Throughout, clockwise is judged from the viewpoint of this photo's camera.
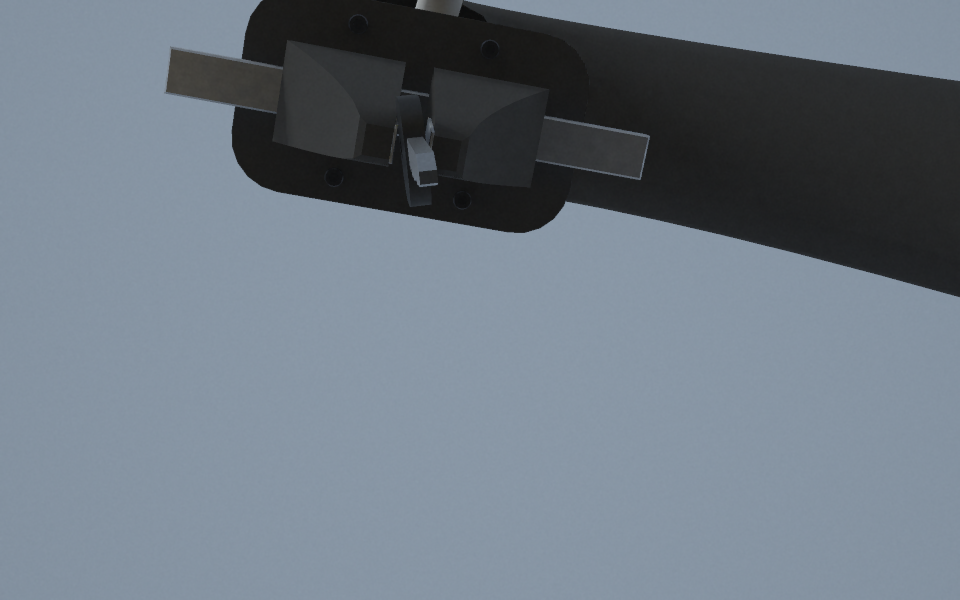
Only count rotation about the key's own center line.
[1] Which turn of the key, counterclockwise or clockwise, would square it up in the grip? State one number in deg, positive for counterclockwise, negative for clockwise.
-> -16
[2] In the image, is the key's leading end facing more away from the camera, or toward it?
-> toward
